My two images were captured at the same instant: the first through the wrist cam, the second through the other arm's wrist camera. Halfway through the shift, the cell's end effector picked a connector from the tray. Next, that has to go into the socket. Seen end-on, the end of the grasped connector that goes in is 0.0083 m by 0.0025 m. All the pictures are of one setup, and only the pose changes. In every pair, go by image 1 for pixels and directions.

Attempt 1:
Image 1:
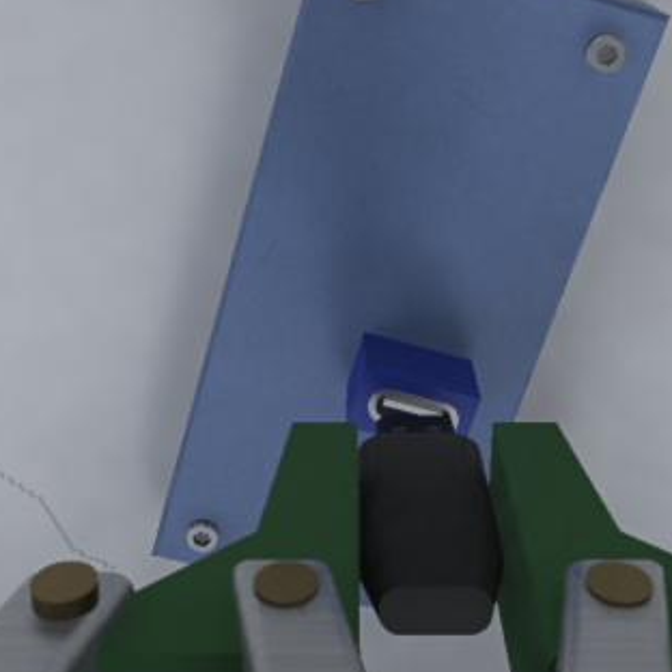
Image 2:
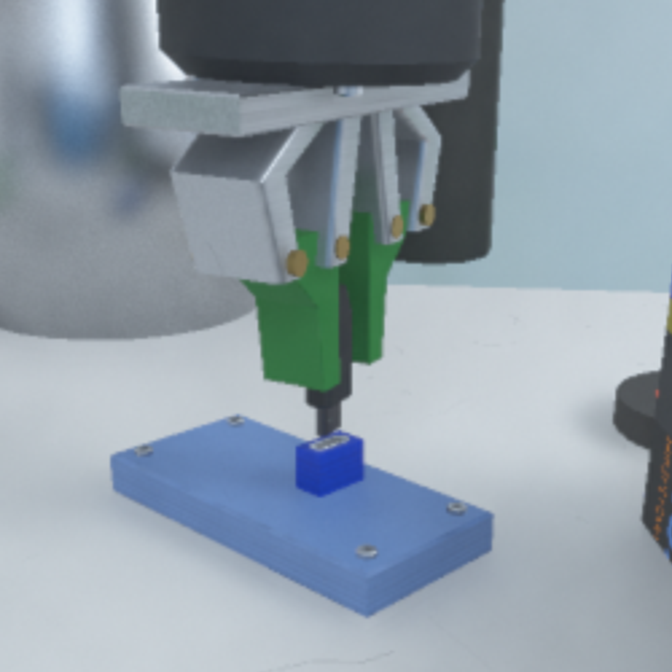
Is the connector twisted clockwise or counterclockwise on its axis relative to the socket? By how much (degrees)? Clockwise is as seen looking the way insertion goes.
16° counterclockwise
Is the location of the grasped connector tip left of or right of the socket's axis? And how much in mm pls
0 mm
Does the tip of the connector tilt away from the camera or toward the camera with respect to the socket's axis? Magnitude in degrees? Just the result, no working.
0°
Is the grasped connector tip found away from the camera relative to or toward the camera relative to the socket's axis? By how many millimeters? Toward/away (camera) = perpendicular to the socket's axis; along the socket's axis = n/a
0 mm
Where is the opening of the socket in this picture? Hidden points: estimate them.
(413, 413)
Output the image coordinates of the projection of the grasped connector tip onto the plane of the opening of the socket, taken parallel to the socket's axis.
(413, 412)

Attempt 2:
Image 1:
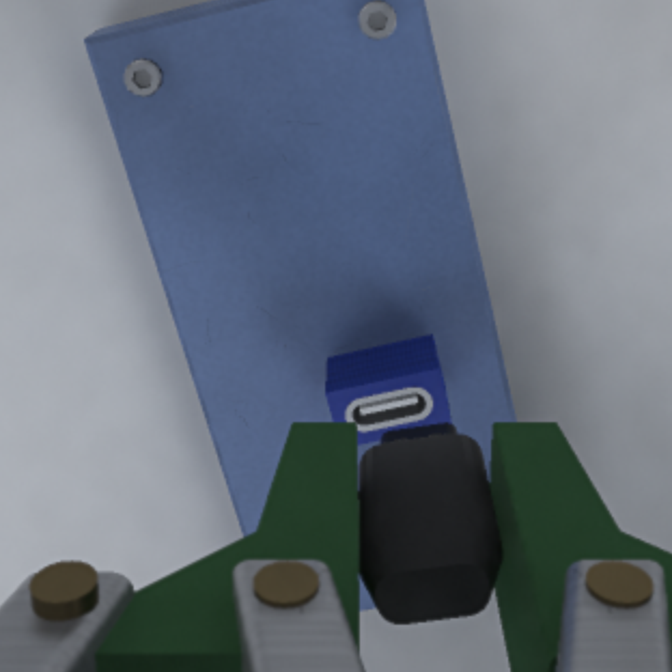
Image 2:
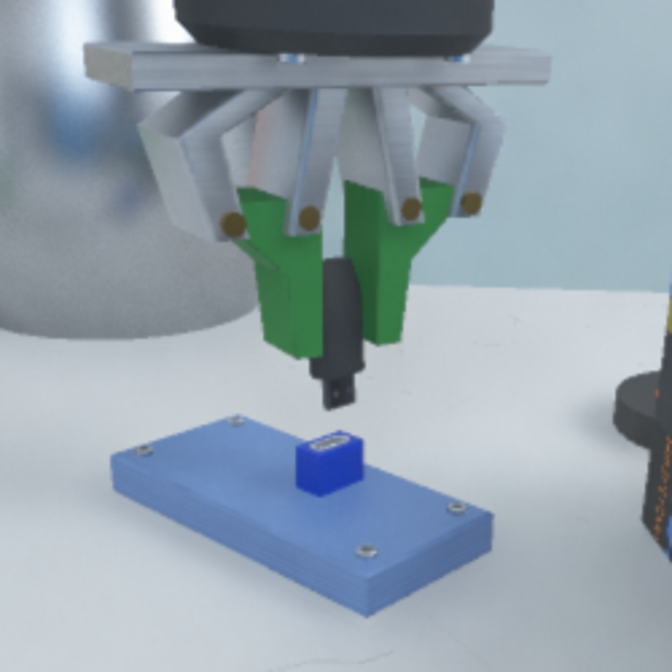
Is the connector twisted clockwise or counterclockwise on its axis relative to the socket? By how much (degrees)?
4° clockwise
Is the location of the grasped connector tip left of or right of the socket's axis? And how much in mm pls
3 mm right
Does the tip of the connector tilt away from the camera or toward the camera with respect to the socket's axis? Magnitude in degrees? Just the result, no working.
5° away
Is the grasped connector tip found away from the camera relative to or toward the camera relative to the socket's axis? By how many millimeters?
0 mm
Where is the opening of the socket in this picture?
(389, 409)
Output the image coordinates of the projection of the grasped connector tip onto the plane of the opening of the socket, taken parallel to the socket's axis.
(415, 404)

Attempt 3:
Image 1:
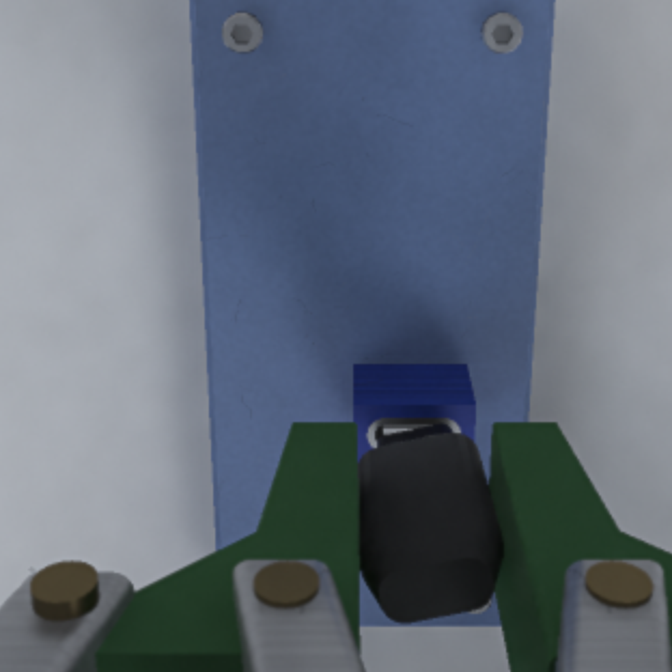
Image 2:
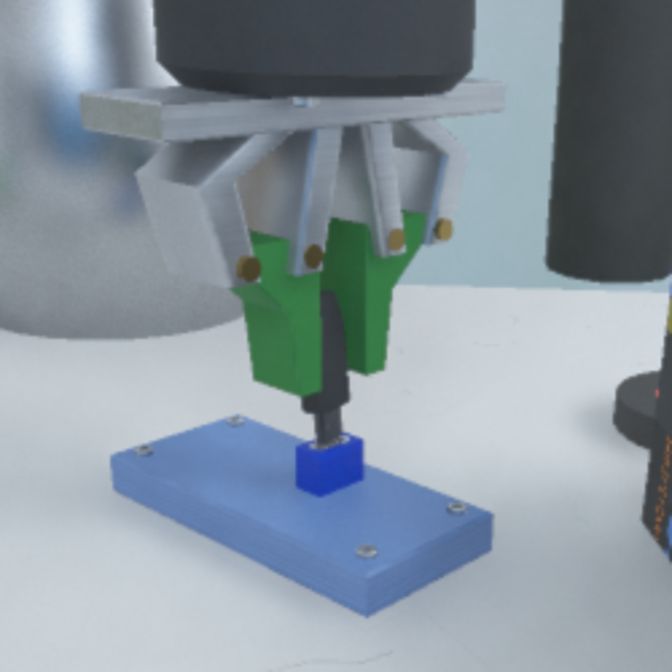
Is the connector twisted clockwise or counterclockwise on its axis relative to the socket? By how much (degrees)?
12° counterclockwise
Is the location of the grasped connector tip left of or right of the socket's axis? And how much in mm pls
0 mm
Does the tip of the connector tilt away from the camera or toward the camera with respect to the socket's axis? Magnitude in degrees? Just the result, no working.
7° away
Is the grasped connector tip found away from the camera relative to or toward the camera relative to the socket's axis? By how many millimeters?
0 mm
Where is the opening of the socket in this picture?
(414, 434)
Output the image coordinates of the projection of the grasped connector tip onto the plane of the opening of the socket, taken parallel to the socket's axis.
(414, 434)
